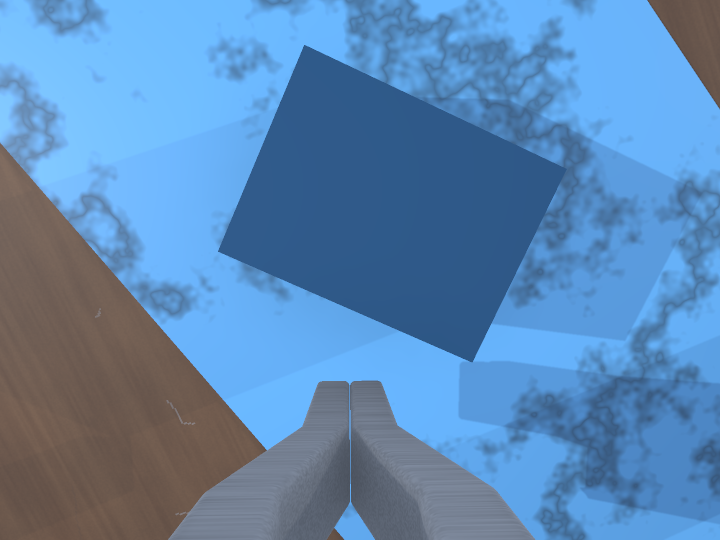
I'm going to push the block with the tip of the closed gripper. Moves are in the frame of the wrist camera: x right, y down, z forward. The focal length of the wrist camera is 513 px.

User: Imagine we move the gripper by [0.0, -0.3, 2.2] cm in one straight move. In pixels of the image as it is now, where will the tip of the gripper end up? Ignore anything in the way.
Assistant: [349, 388]

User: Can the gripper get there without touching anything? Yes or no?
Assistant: Yes

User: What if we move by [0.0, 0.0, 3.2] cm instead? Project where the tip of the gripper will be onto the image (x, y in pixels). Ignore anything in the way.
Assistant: [351, 390]

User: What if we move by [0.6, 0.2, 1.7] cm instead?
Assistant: [370, 407]

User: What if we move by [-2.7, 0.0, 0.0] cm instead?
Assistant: [258, 415]

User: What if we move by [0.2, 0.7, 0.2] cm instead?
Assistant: [356, 437]
